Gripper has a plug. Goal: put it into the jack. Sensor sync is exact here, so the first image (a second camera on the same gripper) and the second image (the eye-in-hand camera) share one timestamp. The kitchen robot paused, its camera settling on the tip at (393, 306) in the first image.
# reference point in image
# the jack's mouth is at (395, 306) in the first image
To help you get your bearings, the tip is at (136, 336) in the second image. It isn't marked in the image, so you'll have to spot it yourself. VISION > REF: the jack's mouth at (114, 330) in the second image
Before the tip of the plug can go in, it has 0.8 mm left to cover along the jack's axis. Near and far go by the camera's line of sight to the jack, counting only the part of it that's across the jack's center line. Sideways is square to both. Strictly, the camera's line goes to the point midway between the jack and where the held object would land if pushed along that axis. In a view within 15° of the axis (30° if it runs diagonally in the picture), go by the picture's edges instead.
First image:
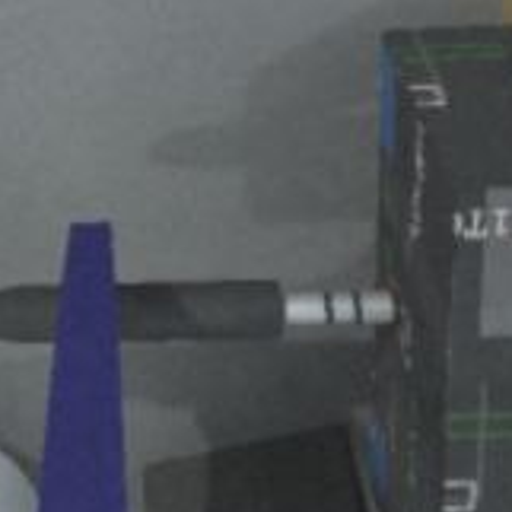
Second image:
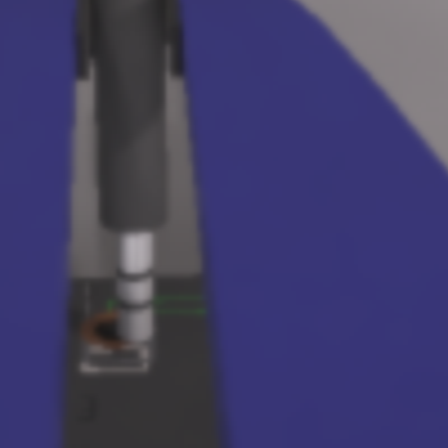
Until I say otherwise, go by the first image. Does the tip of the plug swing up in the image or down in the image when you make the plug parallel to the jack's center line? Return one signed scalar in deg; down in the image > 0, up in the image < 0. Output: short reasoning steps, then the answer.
Tip at (393, 306)
30 mm back along its center line: (151, 311)
If it were straight, that would be at (151, 315)
The difference has a component of 4.5 px up in the image
At about 8.8 px/mm, that's 4.5 / 8.8 = 0.5 mm
Its tail end leans asin(0.5 / 30) = 1° that way, so its tip points down in the image
=> -1
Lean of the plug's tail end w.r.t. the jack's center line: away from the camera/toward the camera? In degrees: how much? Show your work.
If it were straight, the plug would be seen about 79° from end-on
It's seen about 80° from end-on
Its tail end leans 80 - 79 = 1° away from the camera, so its tip points toward the camera
=> away, 1°
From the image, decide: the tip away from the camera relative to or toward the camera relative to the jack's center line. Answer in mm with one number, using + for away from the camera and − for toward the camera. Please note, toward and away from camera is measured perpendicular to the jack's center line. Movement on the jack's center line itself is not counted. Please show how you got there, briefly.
The first image: tip at (393, 306), jack at (395, 306)
The second image: tip at (136, 336), jack at (114, 330)
Let g be the gap along the axis, d the offset away from the first image's camera, and s the offset downward in the first image
s ≈ -0.1 mm
In the first image it looks 0.2 mm out along the axis: 0.98 g + 0.19 d = 0.2
In the second image it looks 2.2 mm across the axis (right is positive): -0.64 d - 0.77 s = 2.2
Solving: g = 0.8 mm, d = -3.3 mm
=> -3.3
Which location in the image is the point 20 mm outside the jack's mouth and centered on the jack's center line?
(236, 313)
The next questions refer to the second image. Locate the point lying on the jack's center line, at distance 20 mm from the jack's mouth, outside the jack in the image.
(108, 161)
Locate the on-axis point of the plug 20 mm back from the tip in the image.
(131, 163)
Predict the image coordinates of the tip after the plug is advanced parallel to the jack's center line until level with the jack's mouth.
(136, 343)
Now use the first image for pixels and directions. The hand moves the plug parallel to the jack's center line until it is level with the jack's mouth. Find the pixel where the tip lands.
(400, 306)
